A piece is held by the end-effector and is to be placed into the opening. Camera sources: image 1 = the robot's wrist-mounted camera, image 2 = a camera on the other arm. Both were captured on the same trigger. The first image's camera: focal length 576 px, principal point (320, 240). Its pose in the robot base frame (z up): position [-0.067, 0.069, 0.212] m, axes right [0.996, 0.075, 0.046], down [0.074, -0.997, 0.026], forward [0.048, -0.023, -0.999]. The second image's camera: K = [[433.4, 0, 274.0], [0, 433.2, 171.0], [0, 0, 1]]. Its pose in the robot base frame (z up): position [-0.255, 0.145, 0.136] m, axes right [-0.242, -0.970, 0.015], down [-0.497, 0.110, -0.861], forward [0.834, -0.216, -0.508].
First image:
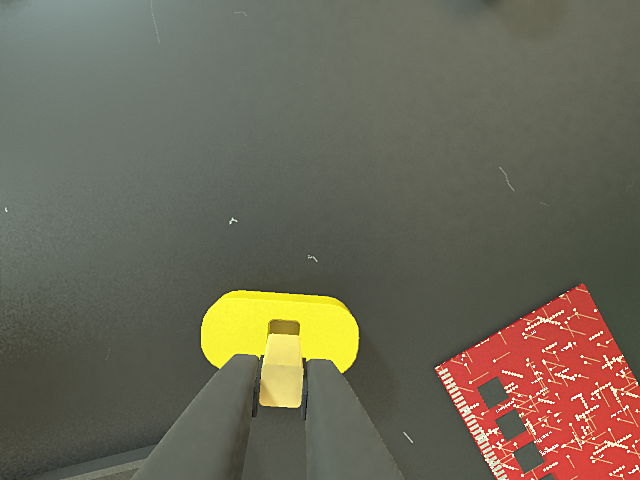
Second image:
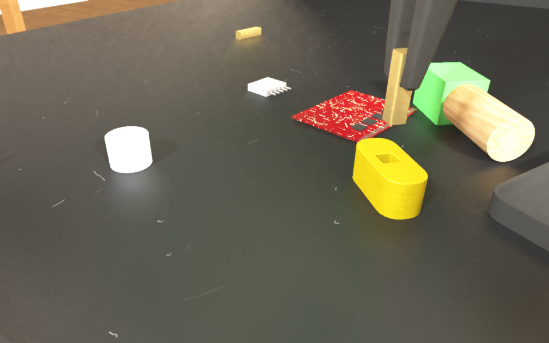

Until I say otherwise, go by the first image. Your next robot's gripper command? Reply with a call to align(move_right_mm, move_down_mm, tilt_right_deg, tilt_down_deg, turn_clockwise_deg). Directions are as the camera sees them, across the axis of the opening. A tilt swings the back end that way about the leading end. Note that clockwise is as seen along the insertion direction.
align(-0.2, 0.0, 0, 0, 0)
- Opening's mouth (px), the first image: (284, 336)
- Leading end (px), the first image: (283, 350)
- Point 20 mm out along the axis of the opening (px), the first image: (283, 349)
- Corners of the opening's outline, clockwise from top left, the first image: (269, 319), (300, 322), (298, 352), (267, 350)
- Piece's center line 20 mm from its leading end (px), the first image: (282, 367)
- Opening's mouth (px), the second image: (388, 157)
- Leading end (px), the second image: (394, 120)
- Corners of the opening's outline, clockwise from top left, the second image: (375, 154), (392, 152), (400, 161), (383, 163)
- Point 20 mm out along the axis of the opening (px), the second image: (393, 124)
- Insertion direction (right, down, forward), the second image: [-0.02, 0.86, 0.51]
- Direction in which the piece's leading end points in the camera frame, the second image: [-0.02, 0.86, 0.51]
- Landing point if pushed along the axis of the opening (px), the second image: (387, 157)
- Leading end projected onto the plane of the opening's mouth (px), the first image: (284, 336)
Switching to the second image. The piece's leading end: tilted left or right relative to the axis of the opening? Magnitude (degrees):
0°
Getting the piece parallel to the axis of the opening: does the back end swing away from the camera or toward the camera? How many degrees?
0°
